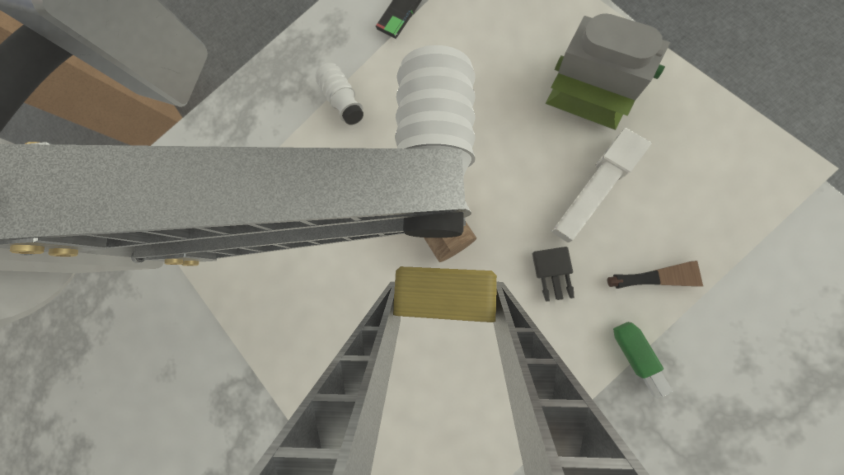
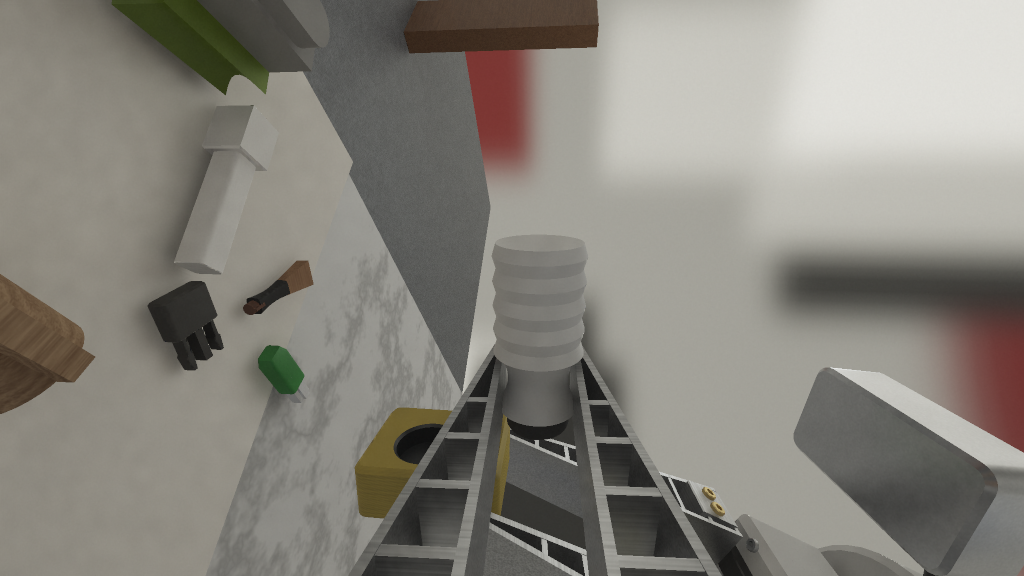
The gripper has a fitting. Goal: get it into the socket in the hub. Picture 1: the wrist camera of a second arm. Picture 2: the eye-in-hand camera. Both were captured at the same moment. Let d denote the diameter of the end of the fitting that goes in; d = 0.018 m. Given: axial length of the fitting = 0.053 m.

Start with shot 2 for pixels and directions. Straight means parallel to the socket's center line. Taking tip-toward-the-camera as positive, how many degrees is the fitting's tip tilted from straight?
-2 degrees
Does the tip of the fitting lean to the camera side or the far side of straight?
It leans to the far side, by 2°.
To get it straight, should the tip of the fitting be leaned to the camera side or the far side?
Lean it 2° to the camera side.
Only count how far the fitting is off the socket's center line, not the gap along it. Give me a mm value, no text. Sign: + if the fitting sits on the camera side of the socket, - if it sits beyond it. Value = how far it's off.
5.5
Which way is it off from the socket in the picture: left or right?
Right
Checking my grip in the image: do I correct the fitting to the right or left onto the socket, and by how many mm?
Left, 32.9 mm
